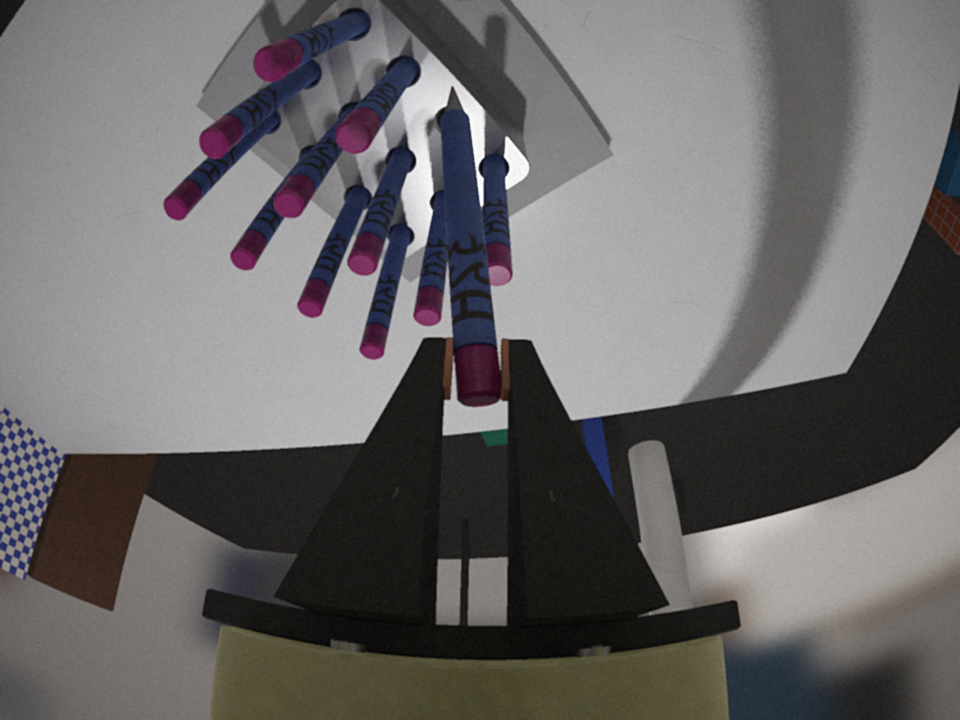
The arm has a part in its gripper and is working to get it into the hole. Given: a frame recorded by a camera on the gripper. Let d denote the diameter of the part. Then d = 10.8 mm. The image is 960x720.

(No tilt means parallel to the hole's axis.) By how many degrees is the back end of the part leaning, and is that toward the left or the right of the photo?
10°, toward the right.

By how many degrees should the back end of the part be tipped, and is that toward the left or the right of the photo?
10°, toward the left.

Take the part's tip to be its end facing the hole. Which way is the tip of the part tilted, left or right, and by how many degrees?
Left, 10 degrees

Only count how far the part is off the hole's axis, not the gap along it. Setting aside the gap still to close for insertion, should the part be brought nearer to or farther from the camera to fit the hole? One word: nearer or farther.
farther

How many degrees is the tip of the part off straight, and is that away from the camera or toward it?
16°, toward the camera

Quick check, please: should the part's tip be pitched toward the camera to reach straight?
No

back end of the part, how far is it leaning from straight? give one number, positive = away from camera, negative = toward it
+16°
